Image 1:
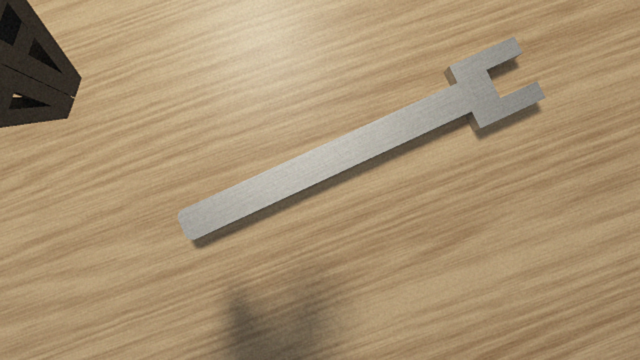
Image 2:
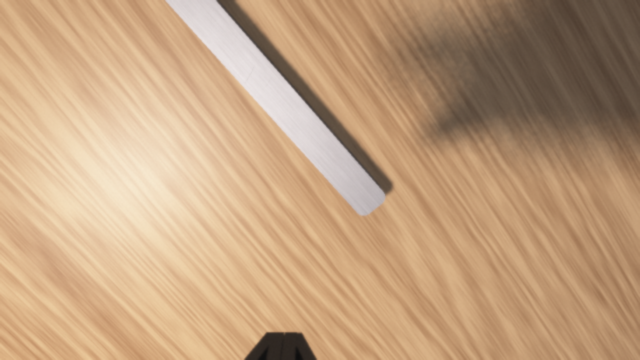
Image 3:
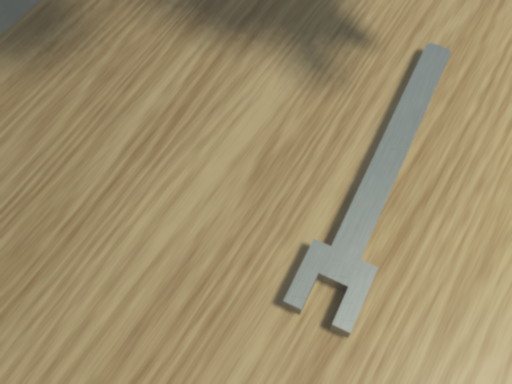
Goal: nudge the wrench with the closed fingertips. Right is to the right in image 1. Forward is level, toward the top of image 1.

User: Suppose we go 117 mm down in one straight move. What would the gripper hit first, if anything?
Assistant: The table
